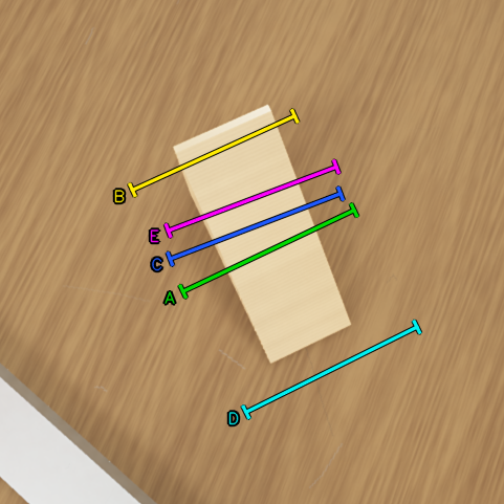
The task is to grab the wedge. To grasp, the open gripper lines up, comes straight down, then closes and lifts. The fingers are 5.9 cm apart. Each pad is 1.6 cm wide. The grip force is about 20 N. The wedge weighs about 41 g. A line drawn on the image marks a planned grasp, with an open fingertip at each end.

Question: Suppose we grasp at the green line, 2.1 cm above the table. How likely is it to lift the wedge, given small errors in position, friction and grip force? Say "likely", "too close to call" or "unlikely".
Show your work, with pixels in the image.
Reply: Open fingertips: (183, 291) and (354, 210)
Way in: clear.
The fingers overlap it by 0.7 cm from their tips.
Width at the pads: 2.9 cm
Once gripped, the pads press on it head-on.
Weight: about 41 g
Center of mass: (256, 223), 0.8 cm horizontally from the middle of where it's gripped
The pads can hold that.
Answer: likely
